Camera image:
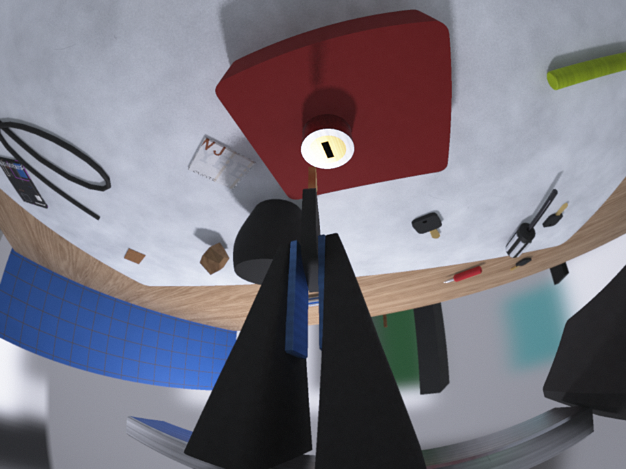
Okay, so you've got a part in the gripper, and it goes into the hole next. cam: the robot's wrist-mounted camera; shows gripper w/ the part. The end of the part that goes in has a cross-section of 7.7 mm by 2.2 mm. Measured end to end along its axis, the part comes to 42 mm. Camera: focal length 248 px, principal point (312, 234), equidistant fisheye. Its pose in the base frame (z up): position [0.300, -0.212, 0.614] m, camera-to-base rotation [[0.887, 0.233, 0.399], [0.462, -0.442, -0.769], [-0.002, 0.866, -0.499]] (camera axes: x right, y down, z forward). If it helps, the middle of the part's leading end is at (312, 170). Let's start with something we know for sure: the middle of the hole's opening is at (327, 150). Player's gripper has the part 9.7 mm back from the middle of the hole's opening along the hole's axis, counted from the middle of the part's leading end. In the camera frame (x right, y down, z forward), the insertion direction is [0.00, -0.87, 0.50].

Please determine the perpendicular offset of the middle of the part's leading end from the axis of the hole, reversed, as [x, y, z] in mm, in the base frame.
[4.3, 3.6, 0.0]
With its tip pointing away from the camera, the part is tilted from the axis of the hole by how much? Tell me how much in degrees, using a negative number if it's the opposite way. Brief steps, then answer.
Tip at (312, 170)
30 mm back along its center line: (312, 240)
If it were straight, that would be at (312, 248)
The difference has a component of 7.7 px towards the camera
At about 1.73 px/mm, that's 7.7 / 1.73 = 4.5 mm
Its back end leans asin(4.5 / 30) = 9° that way, so its tip points away from the camera
Answer: 9
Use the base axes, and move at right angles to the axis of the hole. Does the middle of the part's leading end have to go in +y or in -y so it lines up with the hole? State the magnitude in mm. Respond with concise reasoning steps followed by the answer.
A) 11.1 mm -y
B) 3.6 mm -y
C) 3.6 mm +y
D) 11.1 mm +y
Move right ≈ 5.5 mm, along [0.87, 0.50, 0.00]
Move away from the camera ≈ -1.0 mm, along [0.50, -0.87, 0.00]
y: 5.5 × 0.5 + -1.0 × -0.87 = 3.6 mm
Answer: C
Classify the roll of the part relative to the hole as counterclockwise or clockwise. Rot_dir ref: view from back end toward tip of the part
Clockwise
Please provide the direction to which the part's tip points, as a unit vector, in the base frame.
[0.07, -0.13, -0.99]
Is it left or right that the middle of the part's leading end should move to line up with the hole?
Right
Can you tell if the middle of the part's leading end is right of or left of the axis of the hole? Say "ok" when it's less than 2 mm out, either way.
Left
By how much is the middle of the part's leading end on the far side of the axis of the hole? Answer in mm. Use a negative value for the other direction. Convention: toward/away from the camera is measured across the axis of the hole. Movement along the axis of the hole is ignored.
1.0
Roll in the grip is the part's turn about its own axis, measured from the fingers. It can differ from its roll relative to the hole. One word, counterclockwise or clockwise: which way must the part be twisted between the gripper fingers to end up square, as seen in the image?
counterclockwise
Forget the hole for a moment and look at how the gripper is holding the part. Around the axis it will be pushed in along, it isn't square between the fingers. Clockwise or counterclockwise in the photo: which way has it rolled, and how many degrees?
clockwise, 15 degrees
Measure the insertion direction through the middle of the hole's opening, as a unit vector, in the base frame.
[0.00, 0.00, -1.00]
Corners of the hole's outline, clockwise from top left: (320, 142), (328, 140), (334, 156), (327, 158)
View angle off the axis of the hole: 41°
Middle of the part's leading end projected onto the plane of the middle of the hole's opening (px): (313, 152)
